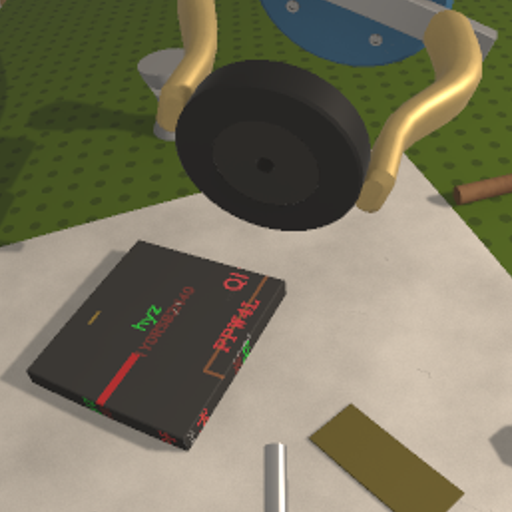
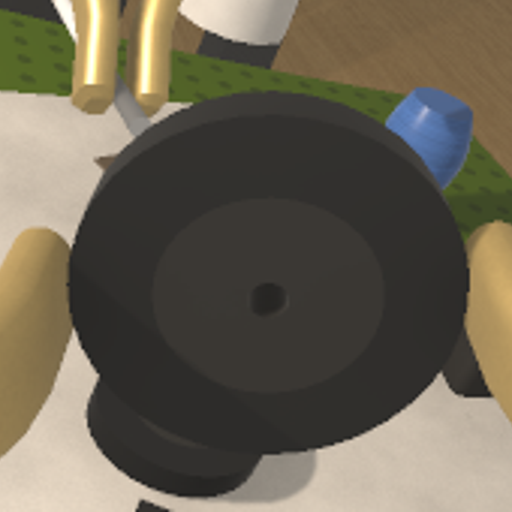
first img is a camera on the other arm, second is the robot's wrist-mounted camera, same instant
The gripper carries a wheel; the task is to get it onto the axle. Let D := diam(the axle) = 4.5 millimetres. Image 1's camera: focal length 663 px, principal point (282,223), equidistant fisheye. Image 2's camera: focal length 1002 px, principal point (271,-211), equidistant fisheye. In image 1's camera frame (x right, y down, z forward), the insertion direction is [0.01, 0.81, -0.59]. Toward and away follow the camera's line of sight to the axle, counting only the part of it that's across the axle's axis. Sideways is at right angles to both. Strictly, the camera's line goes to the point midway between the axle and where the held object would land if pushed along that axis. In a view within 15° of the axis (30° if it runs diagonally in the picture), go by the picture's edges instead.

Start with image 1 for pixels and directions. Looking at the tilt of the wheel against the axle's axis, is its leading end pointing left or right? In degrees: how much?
17 deg left
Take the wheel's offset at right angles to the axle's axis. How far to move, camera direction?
4 mm away from the camera.
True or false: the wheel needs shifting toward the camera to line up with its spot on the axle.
False
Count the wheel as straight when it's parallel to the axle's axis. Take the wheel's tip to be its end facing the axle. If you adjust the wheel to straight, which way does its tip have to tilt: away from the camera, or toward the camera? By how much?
Away from the camera, 5 degrees
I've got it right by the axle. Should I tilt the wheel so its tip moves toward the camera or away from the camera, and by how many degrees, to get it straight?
Tip away from the camera, 5°
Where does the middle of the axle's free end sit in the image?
(275,446)
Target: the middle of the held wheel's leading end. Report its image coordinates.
(265,165)
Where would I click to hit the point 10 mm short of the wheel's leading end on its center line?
(276,139)
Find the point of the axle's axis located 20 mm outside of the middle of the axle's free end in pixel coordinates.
(274,356)
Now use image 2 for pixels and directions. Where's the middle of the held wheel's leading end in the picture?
(268,263)
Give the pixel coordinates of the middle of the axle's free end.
(141,128)
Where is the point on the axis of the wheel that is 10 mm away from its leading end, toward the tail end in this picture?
(268,299)
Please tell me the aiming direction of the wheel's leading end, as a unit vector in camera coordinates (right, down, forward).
[-0.01, 0.00, 1.00]
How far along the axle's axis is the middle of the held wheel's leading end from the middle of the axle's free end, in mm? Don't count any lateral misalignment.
70 mm
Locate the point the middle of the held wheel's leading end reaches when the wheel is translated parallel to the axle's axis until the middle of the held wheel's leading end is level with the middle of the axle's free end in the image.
(155,111)
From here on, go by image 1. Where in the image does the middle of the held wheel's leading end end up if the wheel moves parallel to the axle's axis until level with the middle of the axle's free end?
(264,440)
